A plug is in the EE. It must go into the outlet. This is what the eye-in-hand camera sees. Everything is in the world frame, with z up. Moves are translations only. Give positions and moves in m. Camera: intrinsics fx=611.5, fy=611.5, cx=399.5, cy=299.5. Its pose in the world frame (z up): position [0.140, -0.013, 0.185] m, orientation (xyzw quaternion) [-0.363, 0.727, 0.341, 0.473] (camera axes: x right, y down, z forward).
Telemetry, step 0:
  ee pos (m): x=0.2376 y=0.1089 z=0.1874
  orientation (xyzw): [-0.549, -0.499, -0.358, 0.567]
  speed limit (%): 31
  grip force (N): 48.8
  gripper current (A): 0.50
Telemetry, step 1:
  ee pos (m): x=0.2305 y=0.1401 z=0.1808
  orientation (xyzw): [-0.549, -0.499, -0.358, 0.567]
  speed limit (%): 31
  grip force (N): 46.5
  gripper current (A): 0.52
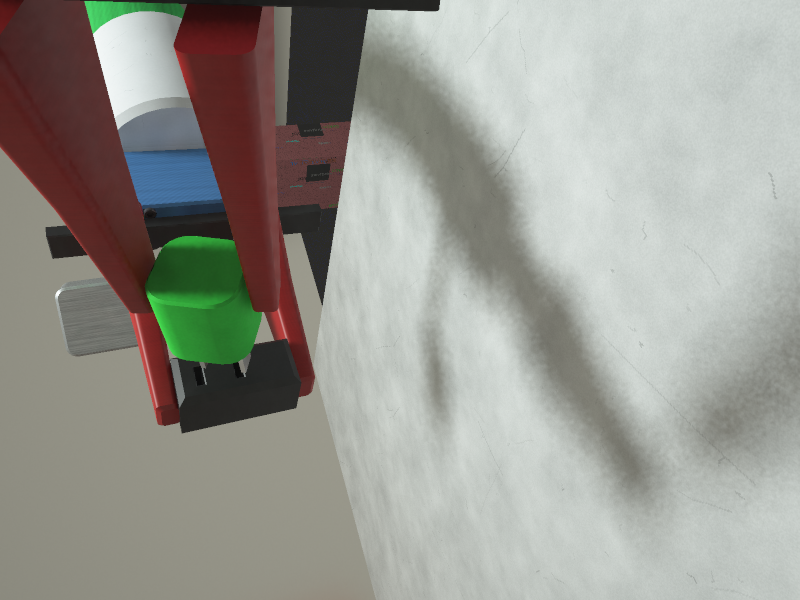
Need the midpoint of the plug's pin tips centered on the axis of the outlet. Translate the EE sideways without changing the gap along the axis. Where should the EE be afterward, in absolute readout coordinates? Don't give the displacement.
x=0.2346 y=0.1406 z=0.1825

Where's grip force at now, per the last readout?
46.5 N

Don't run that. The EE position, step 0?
x=0.2376 y=0.1089 z=0.1874
